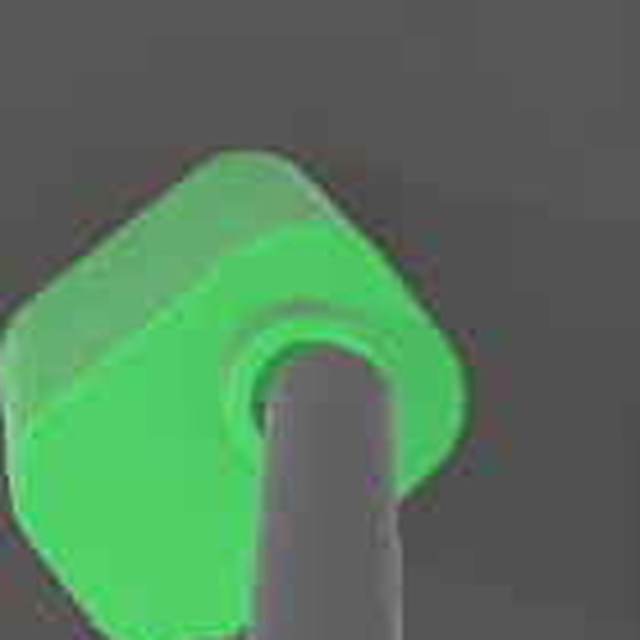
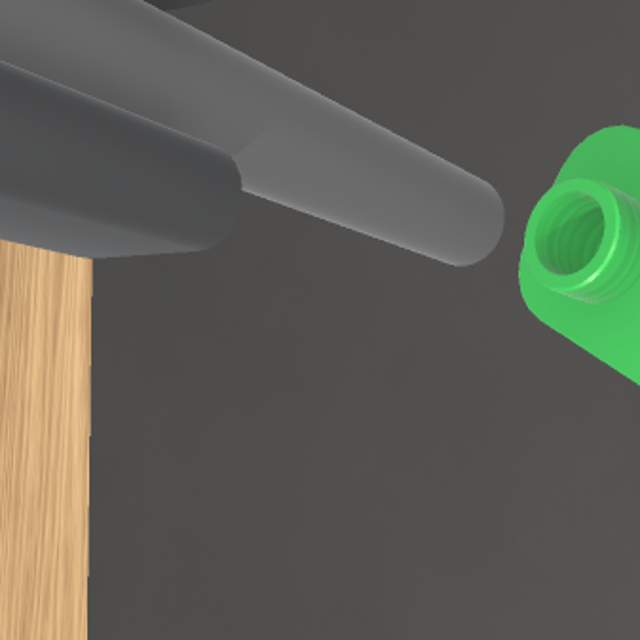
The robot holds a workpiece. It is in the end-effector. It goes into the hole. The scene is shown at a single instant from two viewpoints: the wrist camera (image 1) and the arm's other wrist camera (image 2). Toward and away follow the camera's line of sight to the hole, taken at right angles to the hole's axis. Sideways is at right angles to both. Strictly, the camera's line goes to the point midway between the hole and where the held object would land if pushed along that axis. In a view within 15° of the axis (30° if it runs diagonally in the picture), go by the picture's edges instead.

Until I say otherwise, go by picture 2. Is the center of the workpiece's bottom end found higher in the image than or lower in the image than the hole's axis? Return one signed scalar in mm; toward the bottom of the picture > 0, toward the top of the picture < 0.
+3.6
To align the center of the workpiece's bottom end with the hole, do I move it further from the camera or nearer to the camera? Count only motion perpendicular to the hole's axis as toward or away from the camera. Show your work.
Picture 2: tip at (466, 222), hole at (568, 233)
Picture 1: tip at (330, 403), hole at (310, 400)
Let g be the gap along the axis, d the offset away from picture 2's camera, and s the offset downward in picture 2
s ≈ 3.6 mm
In picture 2 it looks 12.1 mm out along the axis: 0.63 g + 0.78 d - 0.01 s = 12.1
In picture 1 it looks 1.3 mm across the axis (right is positive): 0.98 d - 0.22 s = 1.3
Solving: g = 16.6 mm, d = 2.1 mm
Final answer: nearer
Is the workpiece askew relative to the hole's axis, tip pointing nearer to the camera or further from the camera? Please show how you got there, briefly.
Tip at (466, 222)
50 mm back along its center line: (210, 110)
If it were straight, that would be at (114, 85)
The difference has a component of 80.8 px nearer to the camera
At about 6.22 px/mm, that's 80.8 / 6.22 = 13.0 mm
Its rear end leans asin(13.0 / 50) = 15° that way, so its tip points further from the camera
Final answer: further
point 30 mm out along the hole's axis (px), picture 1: (368, 496)
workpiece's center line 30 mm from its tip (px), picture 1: (325, 590)
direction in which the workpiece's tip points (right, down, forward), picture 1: [0.00, -0.20, 0.98]
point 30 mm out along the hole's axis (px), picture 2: (415, 168)
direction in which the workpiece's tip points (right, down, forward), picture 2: [0.45, 0.00, 0.89]
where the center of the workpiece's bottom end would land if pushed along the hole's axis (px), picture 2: (546, 253)
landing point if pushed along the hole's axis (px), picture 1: (301, 356)
